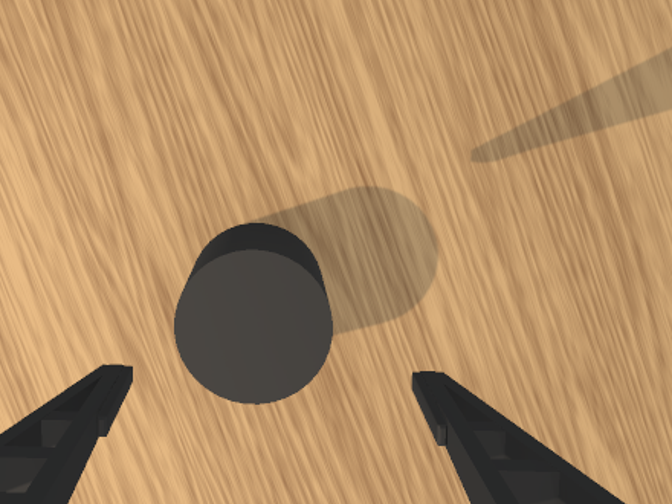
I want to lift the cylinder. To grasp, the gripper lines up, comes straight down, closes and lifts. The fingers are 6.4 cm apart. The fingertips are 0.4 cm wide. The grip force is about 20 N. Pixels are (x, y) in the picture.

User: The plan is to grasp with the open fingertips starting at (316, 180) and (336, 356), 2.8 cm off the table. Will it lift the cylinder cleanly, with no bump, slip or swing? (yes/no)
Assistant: no
